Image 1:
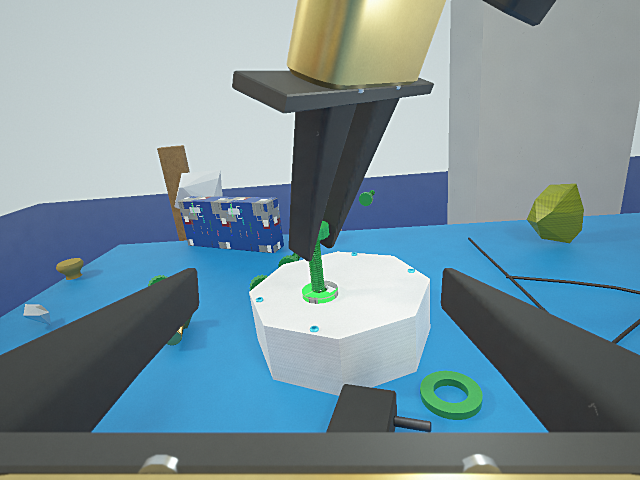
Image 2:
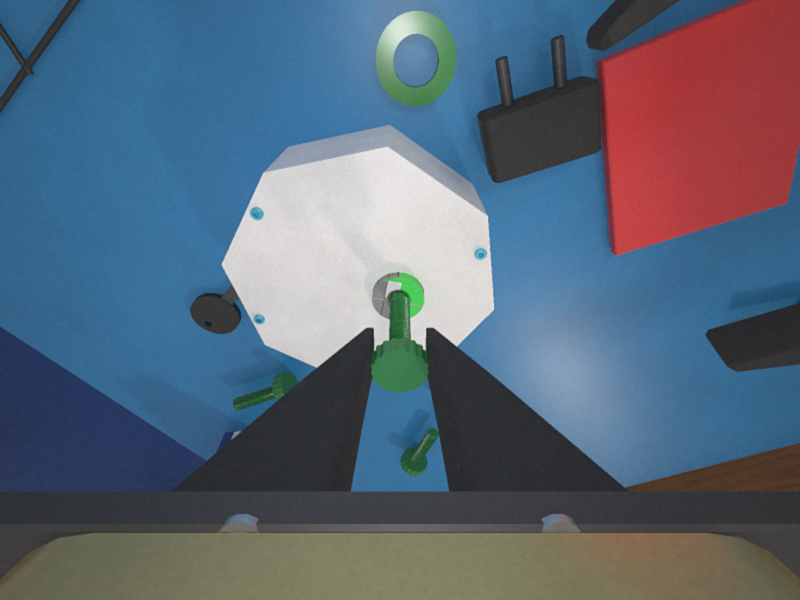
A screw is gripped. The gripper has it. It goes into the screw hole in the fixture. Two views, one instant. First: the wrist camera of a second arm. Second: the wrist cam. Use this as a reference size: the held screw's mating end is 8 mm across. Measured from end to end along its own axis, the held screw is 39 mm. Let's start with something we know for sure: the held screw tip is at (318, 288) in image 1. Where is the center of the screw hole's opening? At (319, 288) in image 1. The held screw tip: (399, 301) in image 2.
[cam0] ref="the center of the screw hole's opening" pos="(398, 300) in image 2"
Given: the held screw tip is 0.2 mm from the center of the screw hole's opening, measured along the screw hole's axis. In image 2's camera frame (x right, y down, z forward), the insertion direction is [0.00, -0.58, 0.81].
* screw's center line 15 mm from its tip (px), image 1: (315, 265)
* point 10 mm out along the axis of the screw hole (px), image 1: (318, 273)
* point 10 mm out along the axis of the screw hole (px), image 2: (398, 315)
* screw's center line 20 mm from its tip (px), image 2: (399, 333)
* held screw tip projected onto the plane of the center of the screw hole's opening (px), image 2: (399, 301)
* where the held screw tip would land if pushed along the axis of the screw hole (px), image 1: (318, 289)
